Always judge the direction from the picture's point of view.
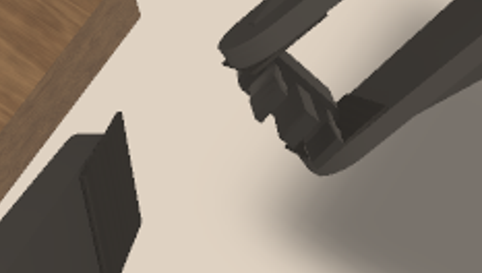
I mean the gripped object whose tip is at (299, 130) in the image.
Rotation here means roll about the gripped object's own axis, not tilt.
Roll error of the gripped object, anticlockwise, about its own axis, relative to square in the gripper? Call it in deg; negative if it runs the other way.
13
